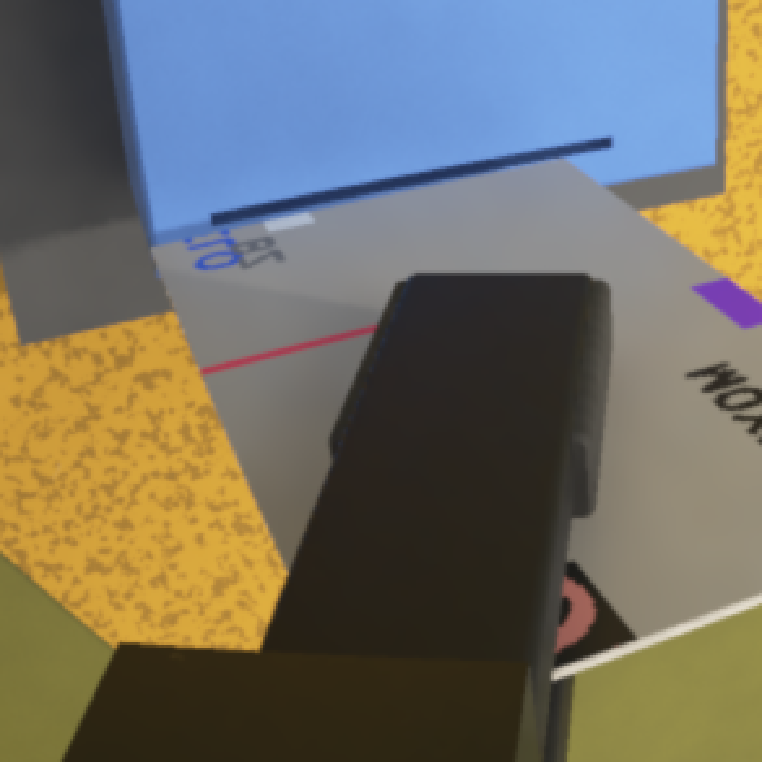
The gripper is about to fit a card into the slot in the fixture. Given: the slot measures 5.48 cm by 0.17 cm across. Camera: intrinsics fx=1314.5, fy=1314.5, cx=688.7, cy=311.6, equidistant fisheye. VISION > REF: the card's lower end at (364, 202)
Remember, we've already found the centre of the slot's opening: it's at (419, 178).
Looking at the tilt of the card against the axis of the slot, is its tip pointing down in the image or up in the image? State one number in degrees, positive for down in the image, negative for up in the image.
0
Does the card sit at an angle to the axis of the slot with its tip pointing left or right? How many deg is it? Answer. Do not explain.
left, 2 degrees
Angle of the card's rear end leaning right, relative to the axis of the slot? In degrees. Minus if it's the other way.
+2
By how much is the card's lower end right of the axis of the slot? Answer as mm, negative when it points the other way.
-8.8
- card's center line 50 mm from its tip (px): (525, 385)
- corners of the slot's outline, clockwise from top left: (214, 213), (607, 137), (608, 148), (216, 225)
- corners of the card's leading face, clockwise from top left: (161, 244), (554, 159), (554, 166), (162, 251)
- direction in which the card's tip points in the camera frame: [-0.50, -0.40, 0.77]
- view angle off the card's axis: 26 degrees
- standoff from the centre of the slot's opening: 5.7 mm
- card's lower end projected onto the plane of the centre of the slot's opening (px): (353, 186)
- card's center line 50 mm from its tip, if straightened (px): (509, 393)
